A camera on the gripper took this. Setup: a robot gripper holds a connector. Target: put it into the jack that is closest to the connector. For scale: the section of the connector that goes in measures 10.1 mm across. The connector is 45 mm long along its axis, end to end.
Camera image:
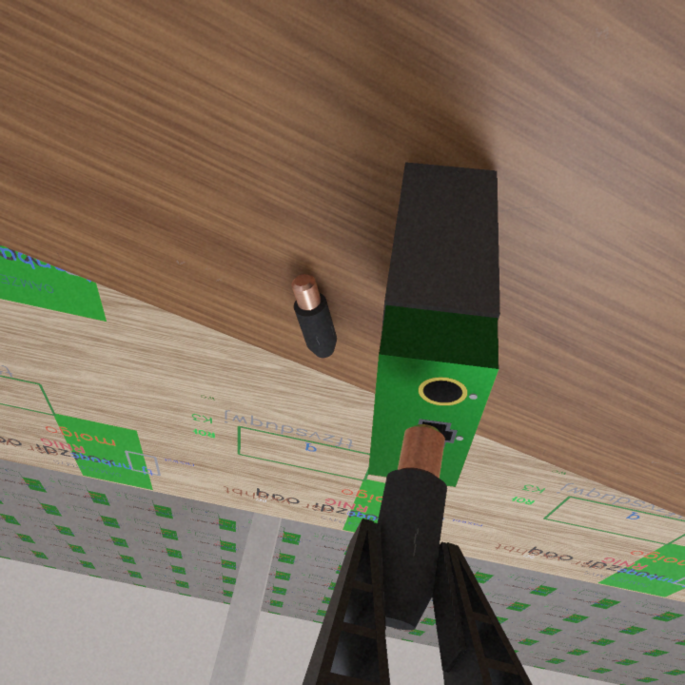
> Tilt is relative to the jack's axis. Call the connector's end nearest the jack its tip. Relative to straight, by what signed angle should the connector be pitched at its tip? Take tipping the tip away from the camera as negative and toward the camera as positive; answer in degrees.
-3°

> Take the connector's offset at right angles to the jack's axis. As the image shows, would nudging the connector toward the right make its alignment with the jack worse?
No

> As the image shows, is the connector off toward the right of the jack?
No

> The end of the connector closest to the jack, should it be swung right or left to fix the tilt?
It should be swung left.
